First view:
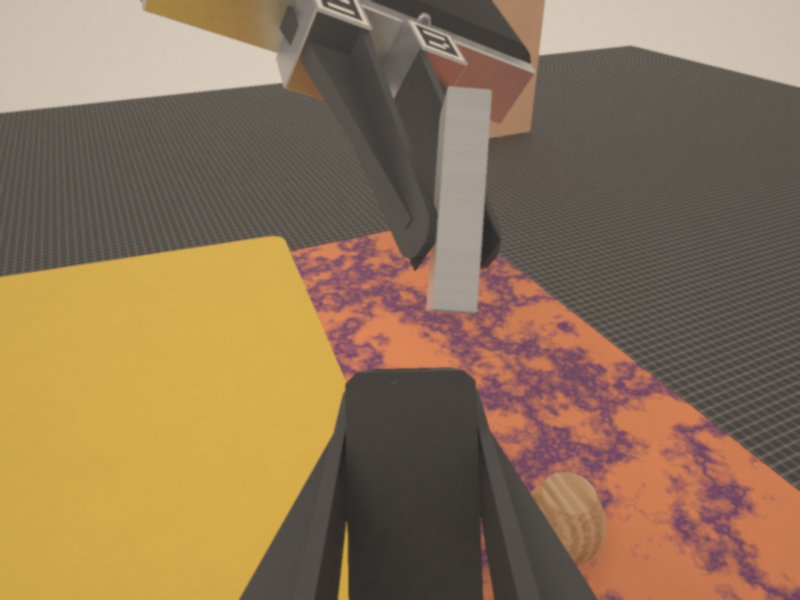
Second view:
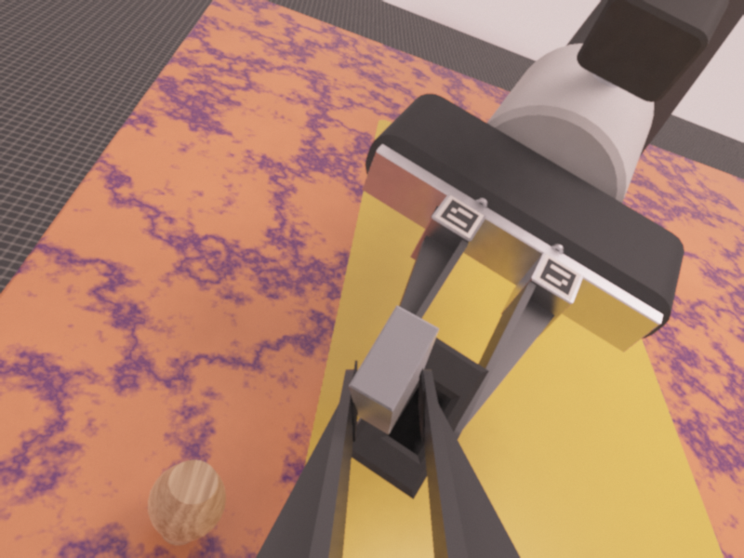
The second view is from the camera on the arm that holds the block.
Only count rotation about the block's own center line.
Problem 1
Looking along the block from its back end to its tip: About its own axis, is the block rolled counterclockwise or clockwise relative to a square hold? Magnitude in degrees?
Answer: 30° clockwise
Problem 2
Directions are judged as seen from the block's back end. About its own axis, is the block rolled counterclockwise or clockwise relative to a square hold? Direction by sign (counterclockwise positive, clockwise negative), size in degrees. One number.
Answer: -30
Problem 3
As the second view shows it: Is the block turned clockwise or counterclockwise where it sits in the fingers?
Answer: Clockwise
